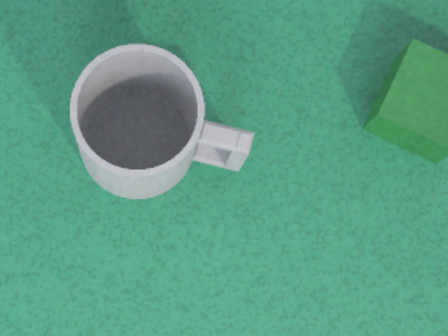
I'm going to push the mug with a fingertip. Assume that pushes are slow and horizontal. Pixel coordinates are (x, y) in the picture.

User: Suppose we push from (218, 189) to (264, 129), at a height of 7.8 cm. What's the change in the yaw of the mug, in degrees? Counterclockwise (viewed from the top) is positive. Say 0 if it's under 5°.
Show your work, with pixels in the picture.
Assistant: In the picture, it goes mostly up.
The center of mass is at (148, 131). Projected to the push's height, it's at (148, 121).
The push's line passes right of the center of mass.
Pushing up, right of the center of mass, turns it counterclockwise.
Answer: 18
